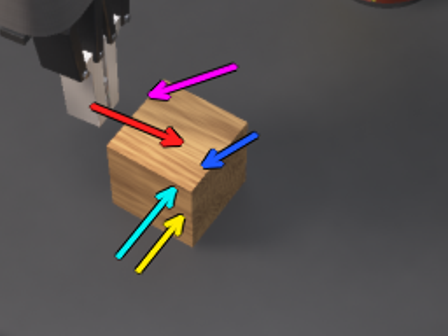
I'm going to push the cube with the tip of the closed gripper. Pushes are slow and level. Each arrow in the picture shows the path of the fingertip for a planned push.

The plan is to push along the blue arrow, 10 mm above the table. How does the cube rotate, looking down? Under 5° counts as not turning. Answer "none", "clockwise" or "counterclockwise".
none
